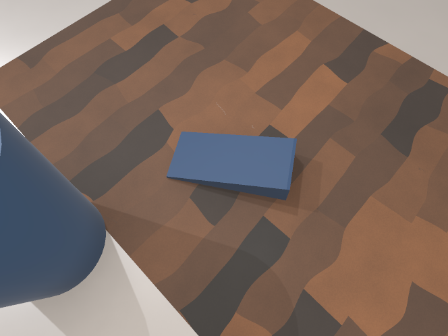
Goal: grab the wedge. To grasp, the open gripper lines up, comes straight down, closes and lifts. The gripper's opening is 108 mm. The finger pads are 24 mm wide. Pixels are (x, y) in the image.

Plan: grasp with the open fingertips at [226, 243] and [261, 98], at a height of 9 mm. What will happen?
It's held firmly, and lifts cleanly.
